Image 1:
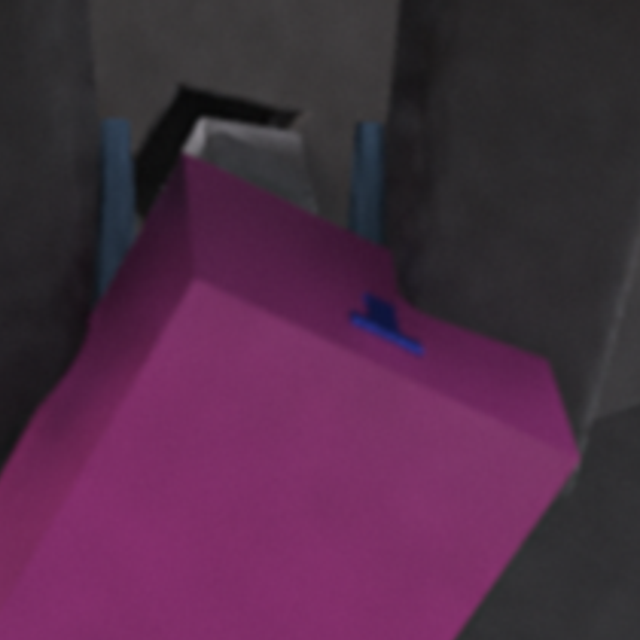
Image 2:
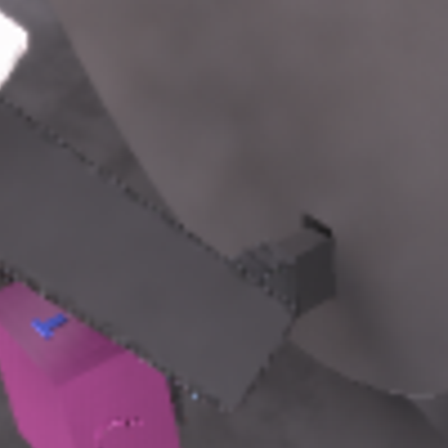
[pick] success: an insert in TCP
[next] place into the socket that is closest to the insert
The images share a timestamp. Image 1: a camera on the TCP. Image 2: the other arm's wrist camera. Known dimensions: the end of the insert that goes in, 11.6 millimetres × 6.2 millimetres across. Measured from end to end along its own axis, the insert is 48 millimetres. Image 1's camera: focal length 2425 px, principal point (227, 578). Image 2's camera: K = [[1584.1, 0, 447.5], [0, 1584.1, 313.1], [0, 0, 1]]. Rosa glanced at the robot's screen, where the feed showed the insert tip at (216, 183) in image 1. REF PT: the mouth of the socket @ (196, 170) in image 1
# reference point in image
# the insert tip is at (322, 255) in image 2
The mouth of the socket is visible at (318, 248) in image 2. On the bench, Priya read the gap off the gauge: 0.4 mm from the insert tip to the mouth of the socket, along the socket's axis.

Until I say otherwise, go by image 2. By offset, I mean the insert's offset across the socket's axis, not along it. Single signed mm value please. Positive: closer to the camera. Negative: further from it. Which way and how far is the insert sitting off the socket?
1.0

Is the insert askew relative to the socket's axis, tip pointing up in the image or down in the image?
up

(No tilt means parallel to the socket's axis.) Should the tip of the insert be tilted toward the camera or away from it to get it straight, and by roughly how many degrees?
Toward the camera, 2.6°

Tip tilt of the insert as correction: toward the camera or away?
As correction, the tip should be tilted 2.6° toward the camera.

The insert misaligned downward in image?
Yes

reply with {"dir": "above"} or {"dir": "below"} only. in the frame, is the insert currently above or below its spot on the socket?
{"dir": "below"}
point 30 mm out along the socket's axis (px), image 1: (184, 371)
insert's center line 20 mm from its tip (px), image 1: (230, 320)
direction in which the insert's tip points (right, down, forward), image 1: [-0.05, -0.55, 0.84]
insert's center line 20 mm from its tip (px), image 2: (211, 316)
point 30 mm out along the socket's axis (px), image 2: (141, 333)
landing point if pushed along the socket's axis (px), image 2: (324, 254)
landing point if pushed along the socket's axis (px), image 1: (216, 181)
